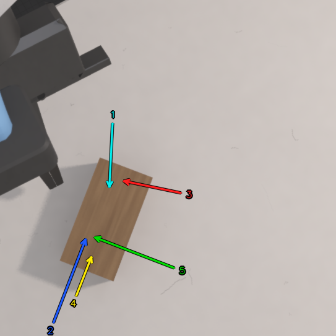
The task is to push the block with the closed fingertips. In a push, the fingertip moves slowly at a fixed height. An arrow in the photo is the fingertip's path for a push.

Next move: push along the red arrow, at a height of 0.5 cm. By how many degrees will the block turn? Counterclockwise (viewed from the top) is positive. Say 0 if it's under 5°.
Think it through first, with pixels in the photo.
The push goes from (180, 192) to (124, 181).
In the photo, it goes mostly left.
The center of mass is at (106, 219).
The push's line passes above the center of mass.
Pushing left, above the center of mass, turns it counterclockwise.
Answer: 28
